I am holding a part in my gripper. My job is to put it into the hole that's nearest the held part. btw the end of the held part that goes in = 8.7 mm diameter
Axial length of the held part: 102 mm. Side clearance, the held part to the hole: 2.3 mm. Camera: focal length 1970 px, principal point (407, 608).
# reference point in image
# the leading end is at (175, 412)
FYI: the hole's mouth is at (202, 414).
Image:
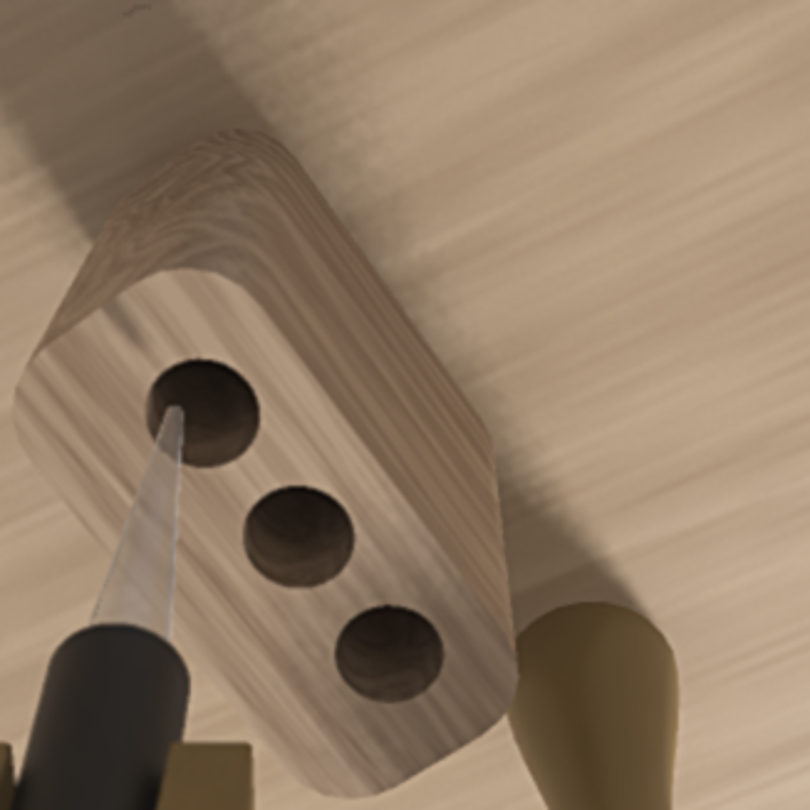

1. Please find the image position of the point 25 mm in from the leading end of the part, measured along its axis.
(151, 525)
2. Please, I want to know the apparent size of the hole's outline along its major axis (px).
117
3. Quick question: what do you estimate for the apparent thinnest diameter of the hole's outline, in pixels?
108
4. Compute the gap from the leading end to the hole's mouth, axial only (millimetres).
5.7
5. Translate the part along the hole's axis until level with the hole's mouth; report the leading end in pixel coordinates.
(180, 396)
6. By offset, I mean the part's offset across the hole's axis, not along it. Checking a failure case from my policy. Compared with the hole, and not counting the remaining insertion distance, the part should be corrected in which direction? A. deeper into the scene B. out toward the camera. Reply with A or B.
A
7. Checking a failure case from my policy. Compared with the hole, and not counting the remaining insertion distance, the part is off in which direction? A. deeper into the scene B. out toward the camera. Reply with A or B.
B
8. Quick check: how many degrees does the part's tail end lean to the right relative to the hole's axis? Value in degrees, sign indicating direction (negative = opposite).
+2.6
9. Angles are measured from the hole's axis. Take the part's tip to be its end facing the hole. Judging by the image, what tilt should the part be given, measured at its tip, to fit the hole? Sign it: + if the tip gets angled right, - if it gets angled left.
2.6°
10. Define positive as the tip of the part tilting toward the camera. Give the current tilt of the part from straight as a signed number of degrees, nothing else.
6.9
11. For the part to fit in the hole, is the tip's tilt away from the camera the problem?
No
